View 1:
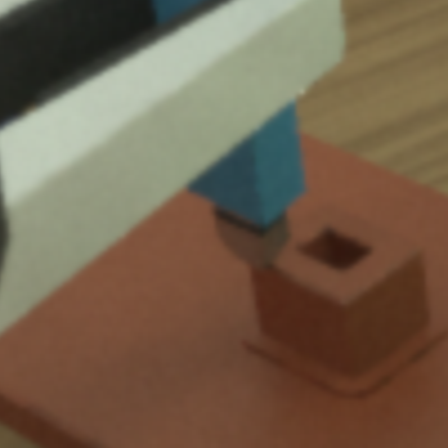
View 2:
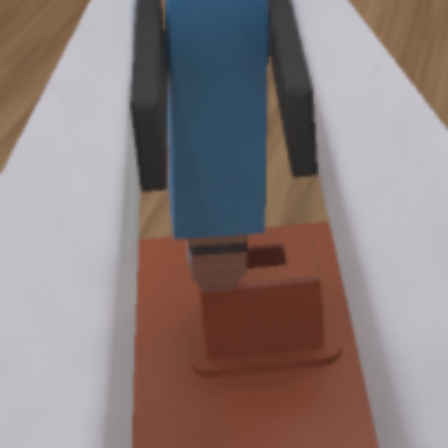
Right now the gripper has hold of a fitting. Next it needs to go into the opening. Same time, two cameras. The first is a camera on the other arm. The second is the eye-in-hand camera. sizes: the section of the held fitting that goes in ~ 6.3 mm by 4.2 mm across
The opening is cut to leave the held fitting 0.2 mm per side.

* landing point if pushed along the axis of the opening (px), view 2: [217, 288]
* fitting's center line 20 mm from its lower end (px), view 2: [216, 132]
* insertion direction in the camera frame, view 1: [0.08, 0.80, 0.59]

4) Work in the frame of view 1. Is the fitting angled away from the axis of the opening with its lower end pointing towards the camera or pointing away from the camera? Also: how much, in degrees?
6° away
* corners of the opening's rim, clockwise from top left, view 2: [227, 249], [283, 243], [286, 263], [229, 269]

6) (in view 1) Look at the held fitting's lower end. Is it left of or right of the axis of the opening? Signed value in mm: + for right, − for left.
-7.8

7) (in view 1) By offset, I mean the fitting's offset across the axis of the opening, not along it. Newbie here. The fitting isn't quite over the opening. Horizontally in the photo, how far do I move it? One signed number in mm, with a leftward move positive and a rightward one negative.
-7.8 mm

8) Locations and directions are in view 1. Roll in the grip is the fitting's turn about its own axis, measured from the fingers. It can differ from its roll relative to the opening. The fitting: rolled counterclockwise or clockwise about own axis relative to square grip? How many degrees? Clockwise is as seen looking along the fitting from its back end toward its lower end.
4° counterclockwise
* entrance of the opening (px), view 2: [257, 256]
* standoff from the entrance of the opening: 0.3 mm
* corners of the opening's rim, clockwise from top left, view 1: [294, 248], [326, 227], [374, 249], [342, 271]
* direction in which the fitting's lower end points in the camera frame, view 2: [-0.02, 0.89, 0.46]
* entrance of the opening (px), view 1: [334, 248]
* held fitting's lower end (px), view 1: [257, 258]

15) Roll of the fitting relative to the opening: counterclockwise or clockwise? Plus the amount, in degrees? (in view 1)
4° counterclockwise

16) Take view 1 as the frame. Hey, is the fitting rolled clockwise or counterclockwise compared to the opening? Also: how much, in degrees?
4° counterclockwise
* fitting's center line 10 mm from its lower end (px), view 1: [245, 181]
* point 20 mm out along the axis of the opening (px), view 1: [310, 78]
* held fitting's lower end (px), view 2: [217, 285]
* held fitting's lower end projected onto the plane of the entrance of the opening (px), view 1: [257, 261]
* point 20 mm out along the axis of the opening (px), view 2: [244, 103]
